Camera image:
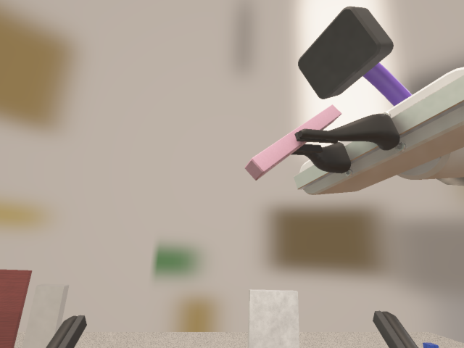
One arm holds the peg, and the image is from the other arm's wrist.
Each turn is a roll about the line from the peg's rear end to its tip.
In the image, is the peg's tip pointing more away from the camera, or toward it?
toward

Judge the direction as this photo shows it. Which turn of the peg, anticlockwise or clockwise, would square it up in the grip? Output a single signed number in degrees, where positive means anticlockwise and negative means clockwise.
-8

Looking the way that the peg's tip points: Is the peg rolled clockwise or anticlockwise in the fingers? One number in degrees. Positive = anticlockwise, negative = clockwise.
-8

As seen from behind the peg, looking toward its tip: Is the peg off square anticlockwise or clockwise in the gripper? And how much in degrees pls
8 degrees clockwise

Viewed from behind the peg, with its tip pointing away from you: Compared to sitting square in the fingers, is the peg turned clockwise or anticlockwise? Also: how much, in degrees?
8 degrees clockwise
